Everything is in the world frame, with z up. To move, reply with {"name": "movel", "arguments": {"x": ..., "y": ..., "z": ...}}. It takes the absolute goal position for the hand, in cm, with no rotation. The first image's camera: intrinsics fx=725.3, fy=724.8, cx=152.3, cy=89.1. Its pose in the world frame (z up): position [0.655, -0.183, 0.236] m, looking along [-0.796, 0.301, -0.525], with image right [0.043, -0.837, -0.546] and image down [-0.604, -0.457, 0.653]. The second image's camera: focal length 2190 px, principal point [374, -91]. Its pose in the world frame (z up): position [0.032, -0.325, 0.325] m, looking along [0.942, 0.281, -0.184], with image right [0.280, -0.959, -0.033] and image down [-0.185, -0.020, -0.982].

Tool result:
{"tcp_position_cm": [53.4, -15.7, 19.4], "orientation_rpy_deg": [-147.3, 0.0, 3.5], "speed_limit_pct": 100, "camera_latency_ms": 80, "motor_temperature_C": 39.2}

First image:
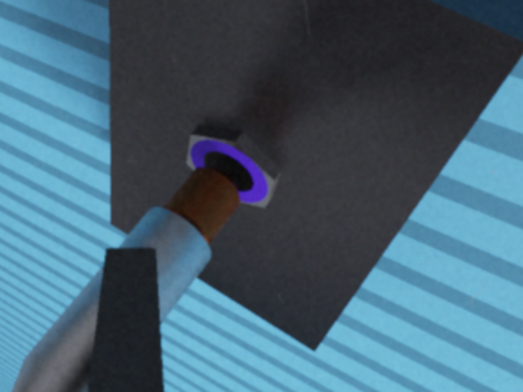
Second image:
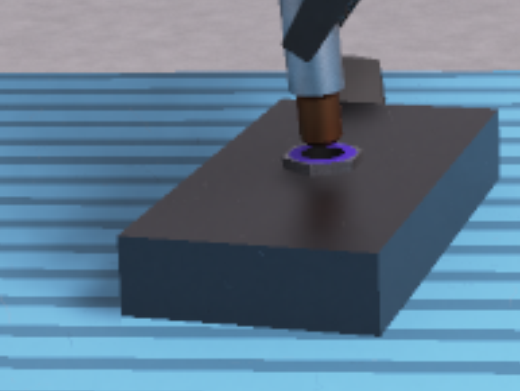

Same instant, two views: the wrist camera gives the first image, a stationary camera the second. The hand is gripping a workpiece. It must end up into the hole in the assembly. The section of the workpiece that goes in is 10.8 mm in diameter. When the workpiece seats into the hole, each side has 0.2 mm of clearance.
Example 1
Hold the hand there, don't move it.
{"name": "movel", "arguments": {"x": 53.4, "y": -15.7, "z": 19.4}}
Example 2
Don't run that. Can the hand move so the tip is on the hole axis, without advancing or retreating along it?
{"name": "movel", "arguments": {"x": 53.4, "y": -15.7, "z": 19.4}}
